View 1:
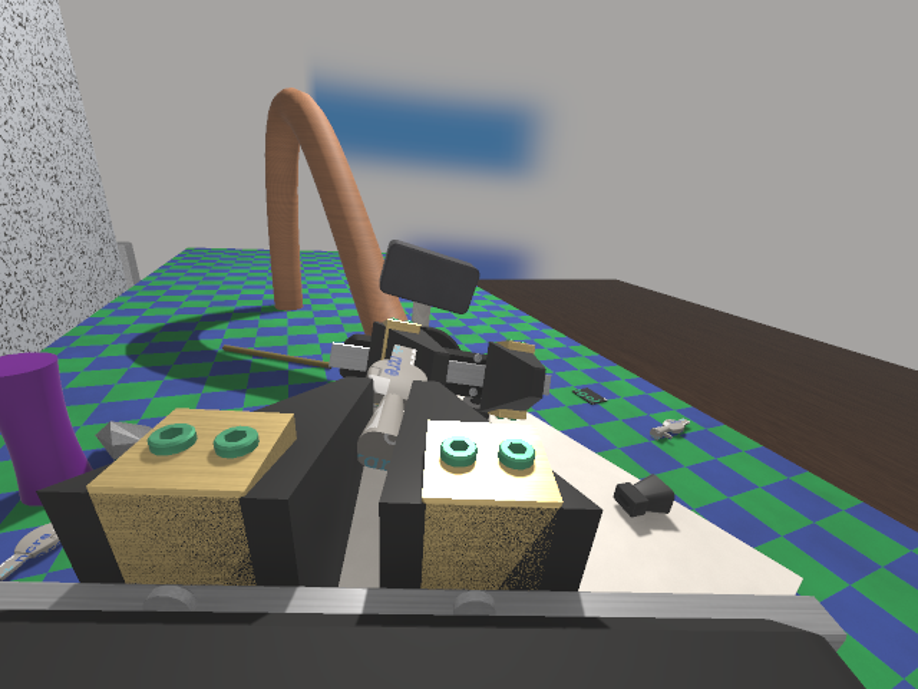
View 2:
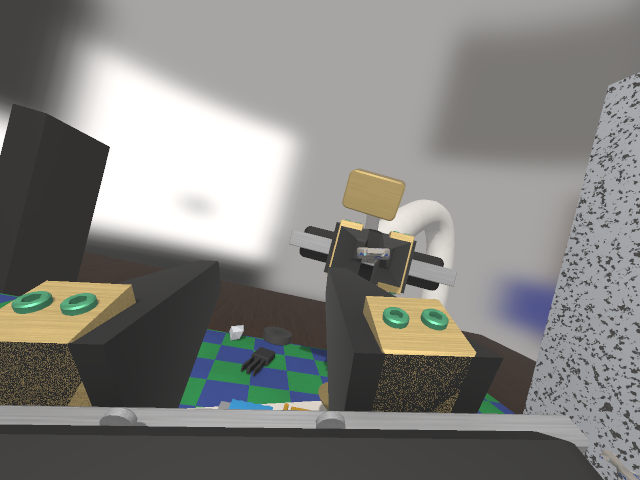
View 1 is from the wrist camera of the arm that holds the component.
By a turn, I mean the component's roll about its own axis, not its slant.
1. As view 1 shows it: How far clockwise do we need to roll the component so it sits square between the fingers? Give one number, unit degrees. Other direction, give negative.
-12
